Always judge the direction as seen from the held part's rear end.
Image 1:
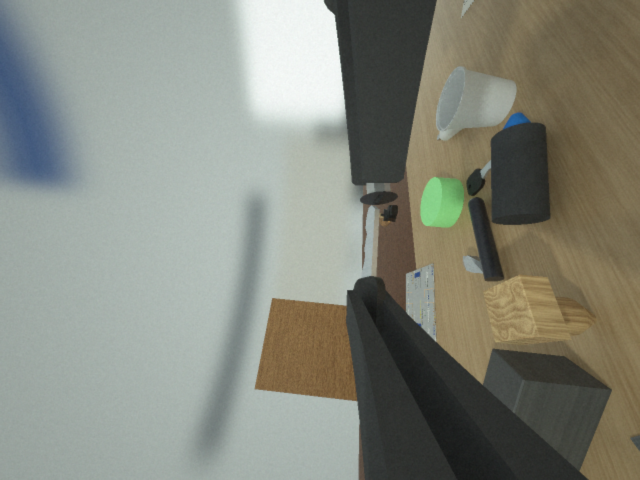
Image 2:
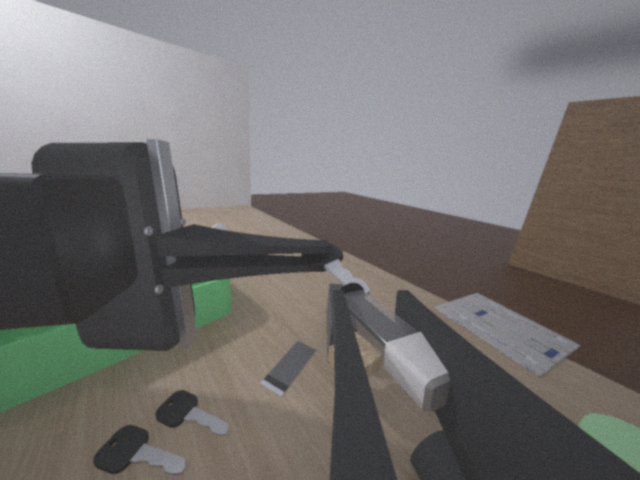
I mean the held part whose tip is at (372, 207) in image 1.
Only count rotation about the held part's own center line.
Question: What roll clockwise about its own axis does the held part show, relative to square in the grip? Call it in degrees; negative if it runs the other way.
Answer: 15

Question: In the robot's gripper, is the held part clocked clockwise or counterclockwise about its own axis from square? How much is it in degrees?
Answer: Clockwise, 15°
